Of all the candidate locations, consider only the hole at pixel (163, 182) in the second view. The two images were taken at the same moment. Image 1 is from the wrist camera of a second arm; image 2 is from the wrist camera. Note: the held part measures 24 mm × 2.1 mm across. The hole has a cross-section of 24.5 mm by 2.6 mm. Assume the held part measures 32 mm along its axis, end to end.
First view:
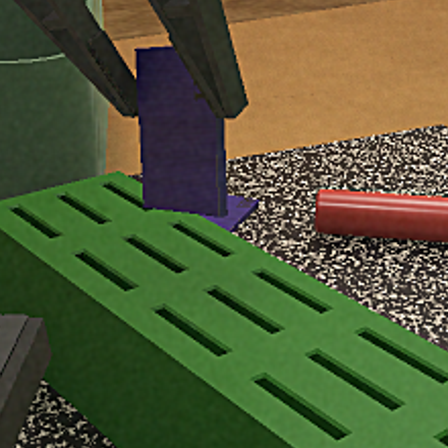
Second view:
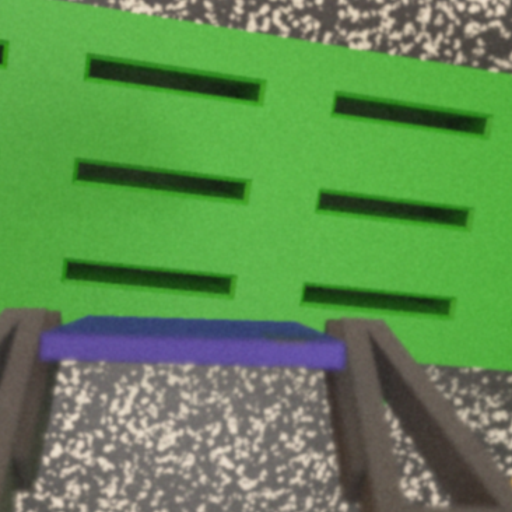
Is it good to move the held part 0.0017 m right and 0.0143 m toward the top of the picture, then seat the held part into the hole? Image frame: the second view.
No. Tilt the held part's back end 12° right and 11° toward the bottom of the picture, pivoting on its leading end. Twist it 5° clockwise, as seen from its back end. Then make that move, and slide it straight in.
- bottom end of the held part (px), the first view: (183, 211)
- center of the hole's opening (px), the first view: (242, 308)
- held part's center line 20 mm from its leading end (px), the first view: (179, 109)
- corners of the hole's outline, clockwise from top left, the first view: (205, 289), (214, 286), (281, 328), (272, 332)
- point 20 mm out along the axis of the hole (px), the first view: (241, 227)
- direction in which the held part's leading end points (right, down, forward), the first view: [0.01, 0.97, 0.23]
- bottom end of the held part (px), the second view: (192, 327)
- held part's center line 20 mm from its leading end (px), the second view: (192, 340)
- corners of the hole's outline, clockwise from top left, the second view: (79, 162), (247, 183), (244, 200), (76, 180)
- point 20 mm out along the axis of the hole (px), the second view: (193, 196)
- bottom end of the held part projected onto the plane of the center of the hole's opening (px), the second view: (152, 280)
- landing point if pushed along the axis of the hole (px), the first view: (189, 329)
